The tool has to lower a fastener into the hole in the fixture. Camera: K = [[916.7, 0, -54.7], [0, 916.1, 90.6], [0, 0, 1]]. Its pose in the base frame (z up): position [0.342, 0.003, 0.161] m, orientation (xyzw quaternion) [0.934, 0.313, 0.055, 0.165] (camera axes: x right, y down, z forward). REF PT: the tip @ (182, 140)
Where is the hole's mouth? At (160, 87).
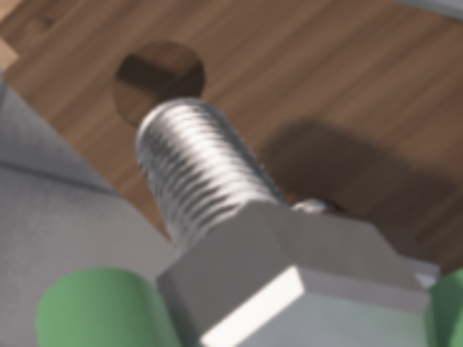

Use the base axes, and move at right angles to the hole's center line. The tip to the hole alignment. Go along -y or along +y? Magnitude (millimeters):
+y, 1 mm
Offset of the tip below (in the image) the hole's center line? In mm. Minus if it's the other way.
1
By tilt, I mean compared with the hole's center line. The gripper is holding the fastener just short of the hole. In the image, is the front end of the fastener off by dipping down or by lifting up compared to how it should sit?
up
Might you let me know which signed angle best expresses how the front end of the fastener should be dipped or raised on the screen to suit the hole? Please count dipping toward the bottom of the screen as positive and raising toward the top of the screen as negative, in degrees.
+2°
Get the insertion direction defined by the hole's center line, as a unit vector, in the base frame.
[0.00, 0.00, -1.00]
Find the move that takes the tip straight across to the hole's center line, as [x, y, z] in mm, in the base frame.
[0.1, 1.3, 0.0]
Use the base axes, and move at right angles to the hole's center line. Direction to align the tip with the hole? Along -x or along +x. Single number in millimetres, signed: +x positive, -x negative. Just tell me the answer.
0
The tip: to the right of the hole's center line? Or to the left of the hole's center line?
left
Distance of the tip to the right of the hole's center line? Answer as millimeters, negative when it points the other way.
-1
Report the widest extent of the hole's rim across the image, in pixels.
99 px
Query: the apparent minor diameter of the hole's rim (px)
89 px
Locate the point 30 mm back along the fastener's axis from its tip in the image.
(261, 281)
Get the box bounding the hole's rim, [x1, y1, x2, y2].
[112, 41, 209, 131]
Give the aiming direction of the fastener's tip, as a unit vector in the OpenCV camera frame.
[0.00, -0.38, 0.93]
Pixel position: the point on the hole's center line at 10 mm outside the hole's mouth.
(177, 113)
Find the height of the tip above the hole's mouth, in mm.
16 mm
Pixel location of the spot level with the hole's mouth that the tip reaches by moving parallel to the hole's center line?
(153, 93)
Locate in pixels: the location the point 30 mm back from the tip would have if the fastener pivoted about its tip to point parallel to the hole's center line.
(263, 270)
